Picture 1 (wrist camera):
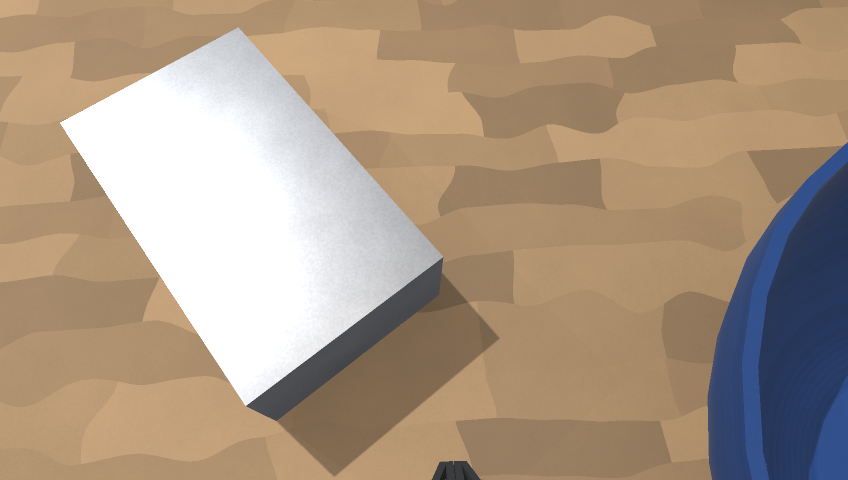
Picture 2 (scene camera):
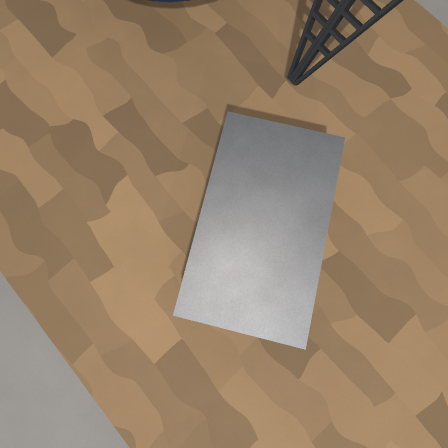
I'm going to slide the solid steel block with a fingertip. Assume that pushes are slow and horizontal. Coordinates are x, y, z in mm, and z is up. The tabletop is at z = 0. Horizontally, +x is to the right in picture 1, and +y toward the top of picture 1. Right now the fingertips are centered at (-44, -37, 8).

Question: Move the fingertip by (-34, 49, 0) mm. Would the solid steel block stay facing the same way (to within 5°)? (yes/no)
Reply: yes
